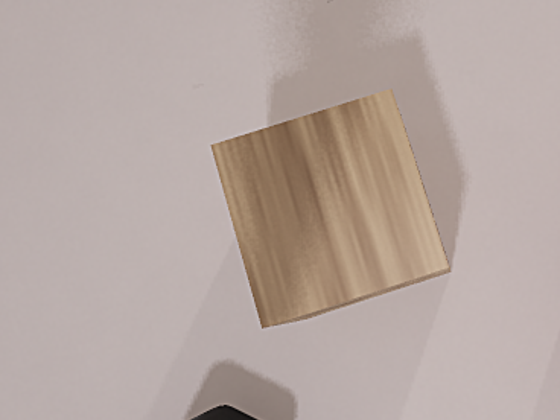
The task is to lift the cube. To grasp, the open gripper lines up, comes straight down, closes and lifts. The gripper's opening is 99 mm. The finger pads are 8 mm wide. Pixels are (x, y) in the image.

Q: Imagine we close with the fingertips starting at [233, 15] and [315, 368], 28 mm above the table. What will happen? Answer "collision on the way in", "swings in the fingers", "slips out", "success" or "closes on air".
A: success
